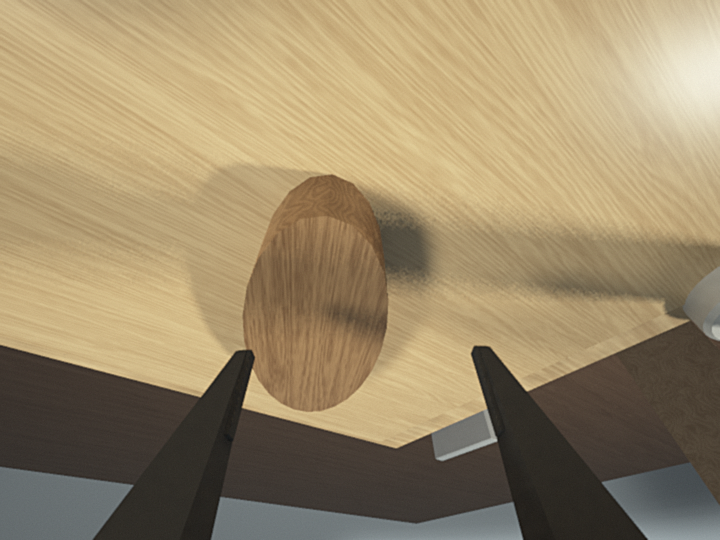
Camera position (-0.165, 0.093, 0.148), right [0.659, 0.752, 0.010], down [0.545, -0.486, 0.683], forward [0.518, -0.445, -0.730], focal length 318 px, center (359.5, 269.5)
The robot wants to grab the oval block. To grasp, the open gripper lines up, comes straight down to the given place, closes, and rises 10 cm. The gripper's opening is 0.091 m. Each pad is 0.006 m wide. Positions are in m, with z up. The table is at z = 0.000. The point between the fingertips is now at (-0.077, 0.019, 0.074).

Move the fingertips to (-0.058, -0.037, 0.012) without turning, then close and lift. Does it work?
Yes

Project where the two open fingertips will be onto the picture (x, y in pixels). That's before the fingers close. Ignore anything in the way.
(250, 314) and (385, 312)

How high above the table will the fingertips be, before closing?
0.012 m
